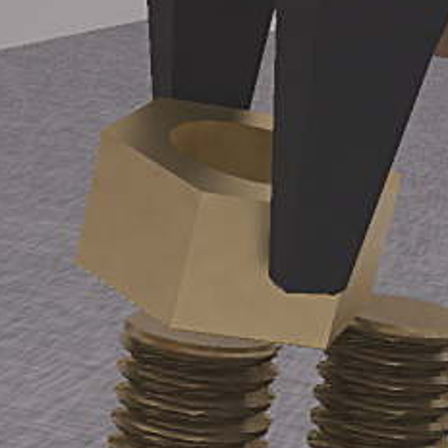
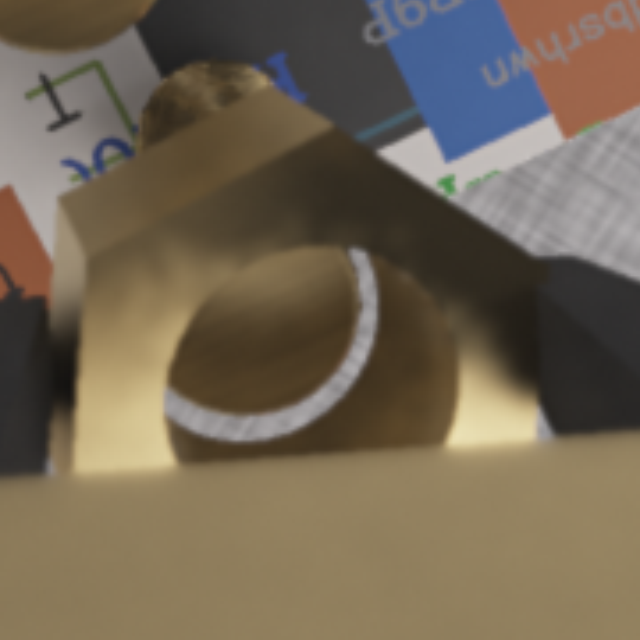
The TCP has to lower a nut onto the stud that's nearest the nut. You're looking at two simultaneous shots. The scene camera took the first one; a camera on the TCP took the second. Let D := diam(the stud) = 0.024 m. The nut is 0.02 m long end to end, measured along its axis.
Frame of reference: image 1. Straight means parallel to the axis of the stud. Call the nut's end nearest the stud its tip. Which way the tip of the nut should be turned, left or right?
It should be turned to the right.
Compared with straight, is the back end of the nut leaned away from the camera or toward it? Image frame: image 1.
Toward the camera
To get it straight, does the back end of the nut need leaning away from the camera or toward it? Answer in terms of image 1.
Away from the camera
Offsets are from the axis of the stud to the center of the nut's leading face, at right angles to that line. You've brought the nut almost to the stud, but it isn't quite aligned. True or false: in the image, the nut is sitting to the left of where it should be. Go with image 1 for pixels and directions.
False
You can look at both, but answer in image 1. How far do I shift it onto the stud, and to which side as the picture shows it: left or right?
2.2 mm to the left
